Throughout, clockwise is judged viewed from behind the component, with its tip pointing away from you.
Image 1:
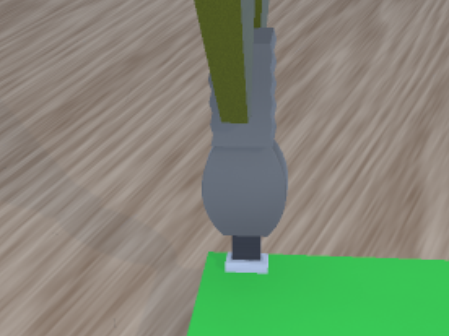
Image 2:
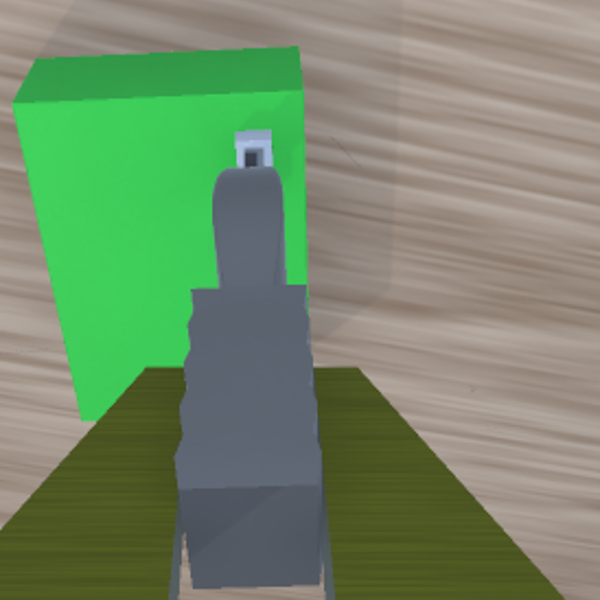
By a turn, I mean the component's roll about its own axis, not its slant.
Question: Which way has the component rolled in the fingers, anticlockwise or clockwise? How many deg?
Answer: 3° anticlockwise

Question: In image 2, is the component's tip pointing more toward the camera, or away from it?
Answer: away
